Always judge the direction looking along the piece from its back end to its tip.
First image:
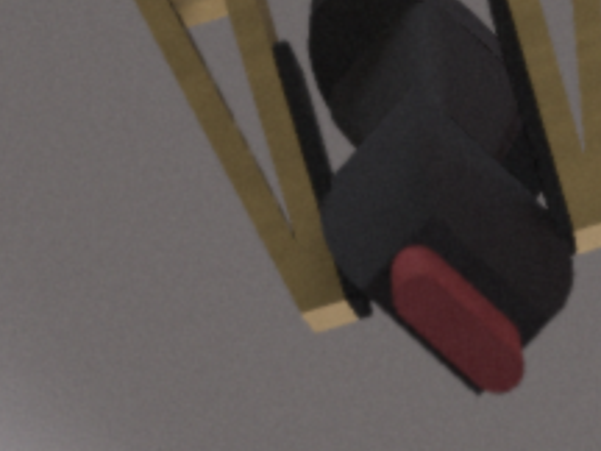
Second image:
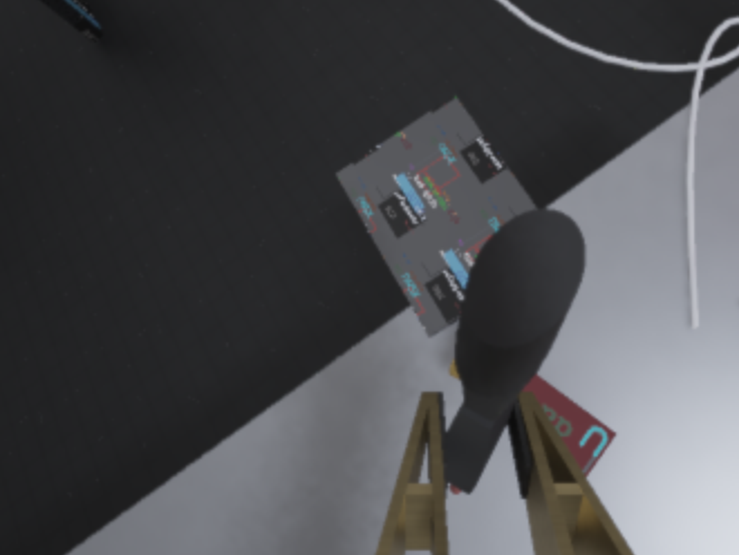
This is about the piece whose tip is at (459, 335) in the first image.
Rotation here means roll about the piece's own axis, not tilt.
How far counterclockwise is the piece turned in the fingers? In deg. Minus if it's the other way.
-31

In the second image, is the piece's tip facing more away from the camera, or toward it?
away
